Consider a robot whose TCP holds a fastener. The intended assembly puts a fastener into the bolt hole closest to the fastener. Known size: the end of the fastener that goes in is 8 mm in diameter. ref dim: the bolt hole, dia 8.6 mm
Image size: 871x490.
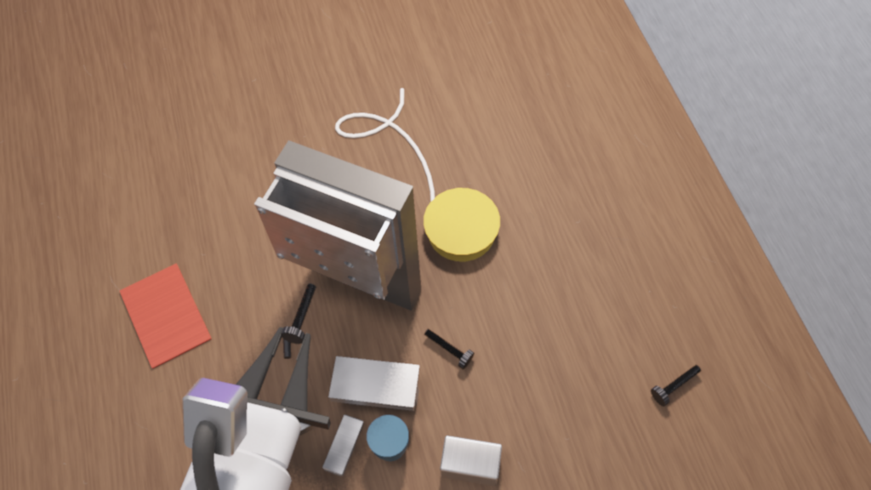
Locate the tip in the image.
x=311, y=285

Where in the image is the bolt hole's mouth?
x=323, y=267

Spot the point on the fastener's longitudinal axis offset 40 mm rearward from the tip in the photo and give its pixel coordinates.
x=295, y=328

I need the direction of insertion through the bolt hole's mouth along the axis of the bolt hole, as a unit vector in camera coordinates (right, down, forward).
[0.40, -0.81, 0.42]

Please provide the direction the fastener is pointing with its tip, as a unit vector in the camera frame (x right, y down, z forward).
[0.24, -0.81, 0.53]

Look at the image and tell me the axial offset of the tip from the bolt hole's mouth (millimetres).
20 mm

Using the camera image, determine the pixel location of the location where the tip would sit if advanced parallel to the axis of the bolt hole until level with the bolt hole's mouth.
x=323, y=265

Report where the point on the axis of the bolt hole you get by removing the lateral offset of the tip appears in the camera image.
x=312, y=287

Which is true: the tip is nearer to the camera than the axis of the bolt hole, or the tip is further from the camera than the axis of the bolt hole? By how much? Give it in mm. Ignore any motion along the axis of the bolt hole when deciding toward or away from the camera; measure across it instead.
Can't tell exactly from this view: somewhere between 8 mm nearer and 3 mm further. A closer look or another angle would help.

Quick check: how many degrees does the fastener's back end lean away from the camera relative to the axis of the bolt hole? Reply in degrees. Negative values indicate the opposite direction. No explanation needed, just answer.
-9

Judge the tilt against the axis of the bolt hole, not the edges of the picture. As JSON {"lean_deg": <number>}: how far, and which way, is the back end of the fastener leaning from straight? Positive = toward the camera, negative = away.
{"lean_deg": 9}

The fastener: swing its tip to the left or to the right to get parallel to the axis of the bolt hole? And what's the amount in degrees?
right, 8°

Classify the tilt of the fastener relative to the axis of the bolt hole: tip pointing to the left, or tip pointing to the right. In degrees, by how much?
left, 8°

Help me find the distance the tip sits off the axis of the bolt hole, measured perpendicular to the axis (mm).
3 mm
